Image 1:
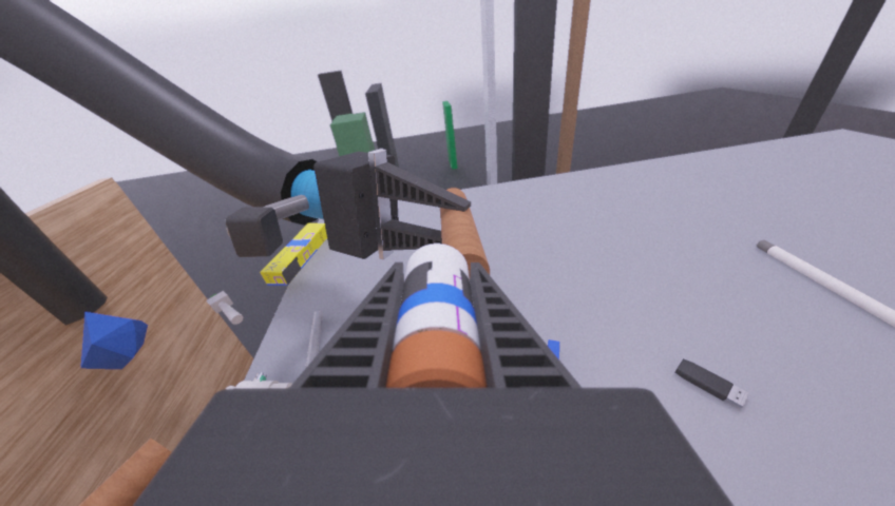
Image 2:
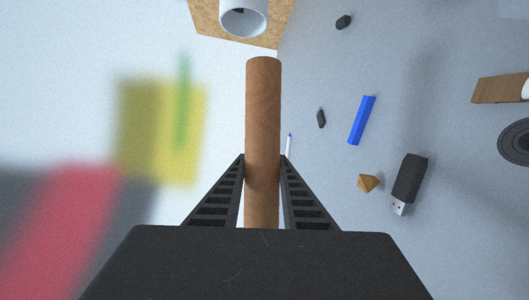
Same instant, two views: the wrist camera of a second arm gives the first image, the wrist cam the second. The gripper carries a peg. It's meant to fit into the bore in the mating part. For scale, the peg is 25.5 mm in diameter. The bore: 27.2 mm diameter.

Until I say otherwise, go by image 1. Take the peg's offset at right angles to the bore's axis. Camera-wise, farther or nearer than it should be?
Farther
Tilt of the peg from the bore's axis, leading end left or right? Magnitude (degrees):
right, 1°
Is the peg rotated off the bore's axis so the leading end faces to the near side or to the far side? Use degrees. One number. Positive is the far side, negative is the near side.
0
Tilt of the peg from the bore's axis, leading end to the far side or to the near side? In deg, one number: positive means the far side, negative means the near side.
0
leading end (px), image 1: [467, 273]
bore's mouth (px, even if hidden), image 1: [437, 270]
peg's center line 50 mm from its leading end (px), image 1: [459, 235]
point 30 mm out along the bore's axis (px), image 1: [437, 243]
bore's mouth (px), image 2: [244, 24]
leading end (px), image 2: [263, 65]
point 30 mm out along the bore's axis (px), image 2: [243, 73]
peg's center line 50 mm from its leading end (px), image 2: [262, 135]
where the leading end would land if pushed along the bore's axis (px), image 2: [263, 40]
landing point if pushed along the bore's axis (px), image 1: [470, 291]
